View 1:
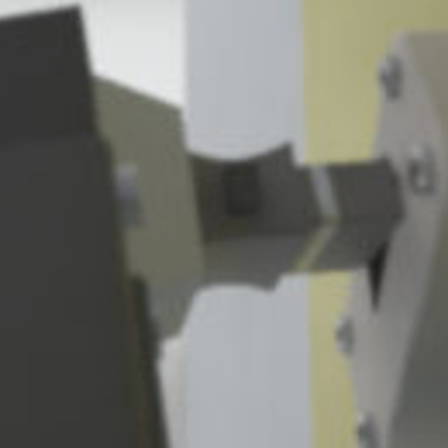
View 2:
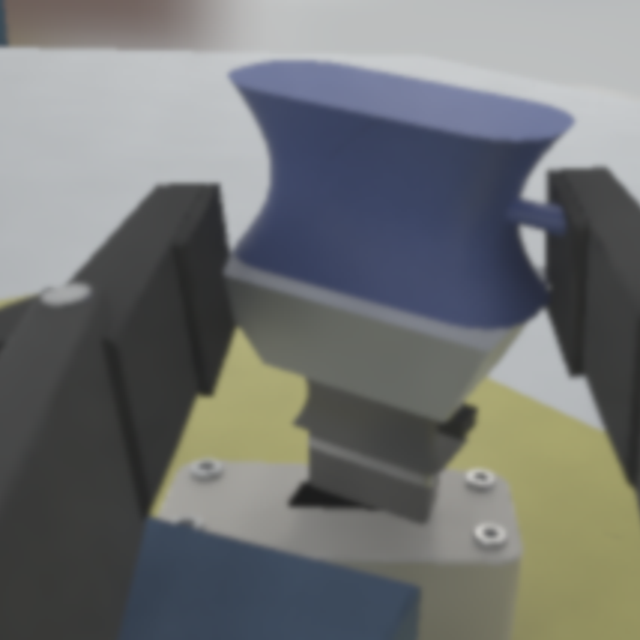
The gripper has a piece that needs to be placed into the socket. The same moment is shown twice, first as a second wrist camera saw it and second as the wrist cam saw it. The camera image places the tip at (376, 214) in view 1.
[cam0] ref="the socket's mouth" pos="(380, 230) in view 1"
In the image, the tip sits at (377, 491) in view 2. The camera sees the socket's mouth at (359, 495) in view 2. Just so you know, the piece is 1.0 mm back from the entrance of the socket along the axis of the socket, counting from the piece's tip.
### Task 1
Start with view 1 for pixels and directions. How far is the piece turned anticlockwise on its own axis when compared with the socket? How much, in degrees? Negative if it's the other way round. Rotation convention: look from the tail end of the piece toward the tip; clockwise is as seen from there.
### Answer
-27.7
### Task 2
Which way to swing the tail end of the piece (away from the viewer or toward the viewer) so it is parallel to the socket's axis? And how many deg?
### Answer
4.1° away
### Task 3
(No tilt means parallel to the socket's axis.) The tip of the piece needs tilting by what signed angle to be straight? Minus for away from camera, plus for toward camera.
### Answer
+4.1°
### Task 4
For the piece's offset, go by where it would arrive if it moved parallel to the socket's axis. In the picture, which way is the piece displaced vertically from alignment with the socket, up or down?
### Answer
Up
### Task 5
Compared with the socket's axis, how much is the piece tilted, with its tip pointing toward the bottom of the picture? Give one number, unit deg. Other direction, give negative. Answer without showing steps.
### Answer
-4.4
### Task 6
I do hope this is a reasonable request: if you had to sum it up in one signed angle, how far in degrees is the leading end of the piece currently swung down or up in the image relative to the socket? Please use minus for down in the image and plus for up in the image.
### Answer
+4.4°
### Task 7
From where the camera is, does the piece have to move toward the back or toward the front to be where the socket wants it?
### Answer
back
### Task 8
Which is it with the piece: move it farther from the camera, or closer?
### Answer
Move it farther from the camera, 2.2 mm.
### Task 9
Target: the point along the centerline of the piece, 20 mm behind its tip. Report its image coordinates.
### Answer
(224, 225)
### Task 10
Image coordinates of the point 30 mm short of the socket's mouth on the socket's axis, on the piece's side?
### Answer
(154, 229)
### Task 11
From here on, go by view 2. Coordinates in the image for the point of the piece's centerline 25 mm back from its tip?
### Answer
(383, 367)
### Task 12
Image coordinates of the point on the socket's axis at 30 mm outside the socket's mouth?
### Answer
(367, 336)
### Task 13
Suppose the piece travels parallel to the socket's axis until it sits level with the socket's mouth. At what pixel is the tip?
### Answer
(376, 496)
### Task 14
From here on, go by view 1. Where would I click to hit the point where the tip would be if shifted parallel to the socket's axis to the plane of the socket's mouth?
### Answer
(384, 214)
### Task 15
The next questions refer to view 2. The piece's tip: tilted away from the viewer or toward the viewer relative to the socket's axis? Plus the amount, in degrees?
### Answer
6.0° away
